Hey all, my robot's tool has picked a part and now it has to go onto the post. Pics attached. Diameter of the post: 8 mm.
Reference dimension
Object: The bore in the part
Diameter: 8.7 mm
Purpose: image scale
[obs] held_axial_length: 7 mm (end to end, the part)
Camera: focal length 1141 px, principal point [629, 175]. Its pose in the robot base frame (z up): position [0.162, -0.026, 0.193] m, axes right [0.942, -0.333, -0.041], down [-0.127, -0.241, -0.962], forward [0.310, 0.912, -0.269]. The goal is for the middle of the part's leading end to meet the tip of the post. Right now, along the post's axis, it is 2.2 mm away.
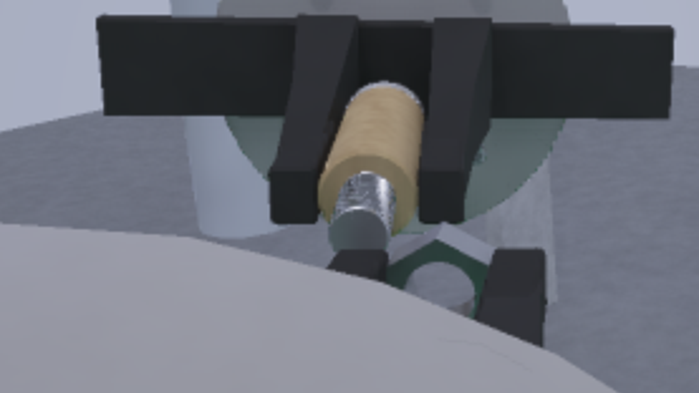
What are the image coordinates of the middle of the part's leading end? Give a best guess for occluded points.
[447, 275]
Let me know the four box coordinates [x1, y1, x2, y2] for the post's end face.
[328, 207, 389, 263]
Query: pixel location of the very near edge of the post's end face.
[361, 207]
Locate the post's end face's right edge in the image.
[389, 239]
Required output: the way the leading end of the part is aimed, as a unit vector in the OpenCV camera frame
[-0.01, -0.28, 0.96]
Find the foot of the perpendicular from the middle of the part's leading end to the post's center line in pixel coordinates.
[357, 241]
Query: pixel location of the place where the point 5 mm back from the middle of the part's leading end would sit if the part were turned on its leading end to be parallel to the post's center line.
[447, 290]
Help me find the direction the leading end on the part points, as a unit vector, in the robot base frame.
[0.32, 0.95, 0.01]
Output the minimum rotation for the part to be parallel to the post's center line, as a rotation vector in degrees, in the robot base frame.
[1, 0, 8]
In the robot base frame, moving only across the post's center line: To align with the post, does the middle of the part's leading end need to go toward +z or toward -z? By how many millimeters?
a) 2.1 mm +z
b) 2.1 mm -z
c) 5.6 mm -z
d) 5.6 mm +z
d
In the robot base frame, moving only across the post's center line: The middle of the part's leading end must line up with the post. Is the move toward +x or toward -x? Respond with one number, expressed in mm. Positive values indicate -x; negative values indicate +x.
10.6
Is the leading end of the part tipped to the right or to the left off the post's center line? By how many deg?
8° right
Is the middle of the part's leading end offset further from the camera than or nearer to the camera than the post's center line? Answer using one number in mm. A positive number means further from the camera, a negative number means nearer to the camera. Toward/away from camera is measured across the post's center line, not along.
3.3
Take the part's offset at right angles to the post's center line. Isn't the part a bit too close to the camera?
No
